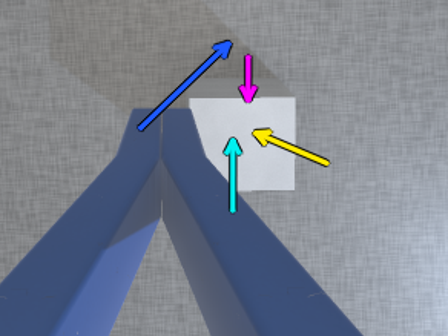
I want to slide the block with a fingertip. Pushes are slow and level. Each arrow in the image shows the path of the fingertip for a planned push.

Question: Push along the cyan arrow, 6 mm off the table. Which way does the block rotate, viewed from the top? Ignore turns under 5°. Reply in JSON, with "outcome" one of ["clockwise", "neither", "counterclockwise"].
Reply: {"outcome": "neither"}
